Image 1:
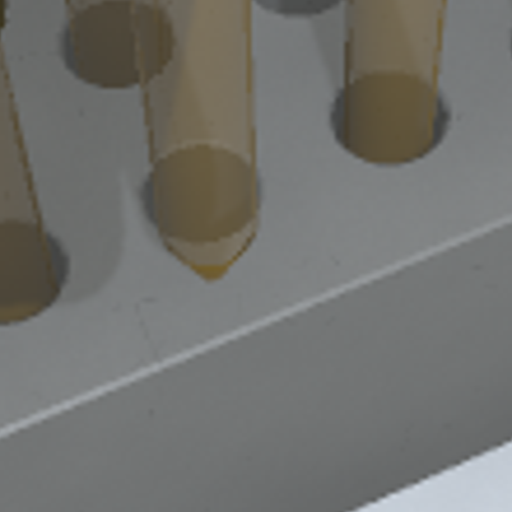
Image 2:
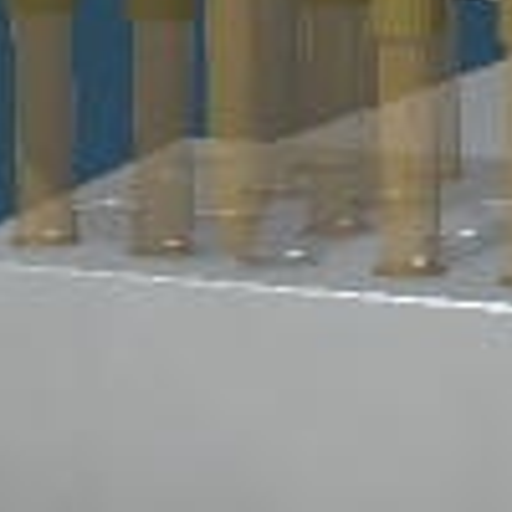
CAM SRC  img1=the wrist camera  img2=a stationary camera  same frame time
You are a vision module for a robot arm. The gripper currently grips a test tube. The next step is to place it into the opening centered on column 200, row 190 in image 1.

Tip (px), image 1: (211, 271)
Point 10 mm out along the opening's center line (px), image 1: (195, 135)
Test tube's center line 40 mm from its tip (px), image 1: (192, 20)
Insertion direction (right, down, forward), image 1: [0.02, 0.43, 0.90]
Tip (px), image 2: (239, 259)
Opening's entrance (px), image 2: (286, 259)
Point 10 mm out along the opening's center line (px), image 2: (286, 202)
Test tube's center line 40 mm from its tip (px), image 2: (235, 26)
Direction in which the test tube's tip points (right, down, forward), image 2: [0.01, 1.00, 0.09]
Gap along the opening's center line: 2.4 mm
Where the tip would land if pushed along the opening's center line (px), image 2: (239, 273)
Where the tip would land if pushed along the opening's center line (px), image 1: (212, 283)

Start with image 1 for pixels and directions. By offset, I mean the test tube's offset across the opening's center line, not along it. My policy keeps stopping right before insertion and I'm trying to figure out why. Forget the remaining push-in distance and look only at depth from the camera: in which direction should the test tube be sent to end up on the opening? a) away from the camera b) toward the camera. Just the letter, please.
a

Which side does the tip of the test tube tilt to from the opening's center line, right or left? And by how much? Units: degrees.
Left, 0.3°
